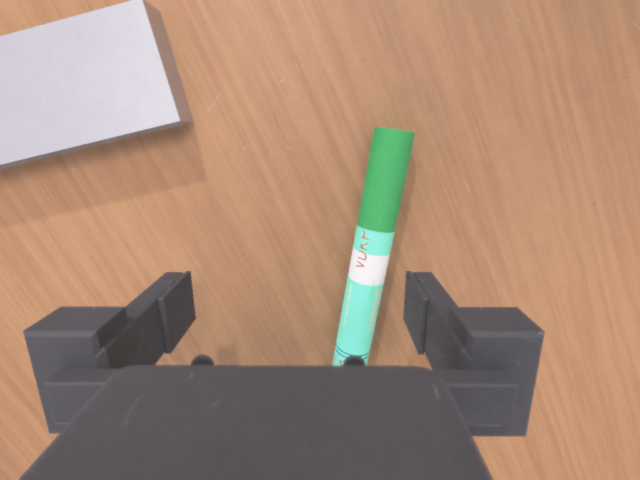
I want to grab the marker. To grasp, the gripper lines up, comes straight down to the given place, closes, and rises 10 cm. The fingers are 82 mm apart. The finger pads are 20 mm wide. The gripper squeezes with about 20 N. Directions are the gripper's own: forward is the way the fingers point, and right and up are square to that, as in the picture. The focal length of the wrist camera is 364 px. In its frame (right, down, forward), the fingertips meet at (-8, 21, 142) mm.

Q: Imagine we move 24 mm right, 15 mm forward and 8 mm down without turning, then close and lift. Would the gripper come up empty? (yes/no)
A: yes

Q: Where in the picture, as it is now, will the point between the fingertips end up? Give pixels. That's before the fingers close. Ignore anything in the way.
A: (357, 296)

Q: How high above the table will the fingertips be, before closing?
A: 14 mm

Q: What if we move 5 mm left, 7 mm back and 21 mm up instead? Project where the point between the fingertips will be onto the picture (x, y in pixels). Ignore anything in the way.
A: (280, 250)

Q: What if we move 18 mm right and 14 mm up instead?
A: (344, 261)

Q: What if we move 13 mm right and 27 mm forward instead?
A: (329, 270)

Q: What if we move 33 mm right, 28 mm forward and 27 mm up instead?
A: (375, 212)

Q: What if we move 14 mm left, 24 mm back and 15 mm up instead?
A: (248, 283)
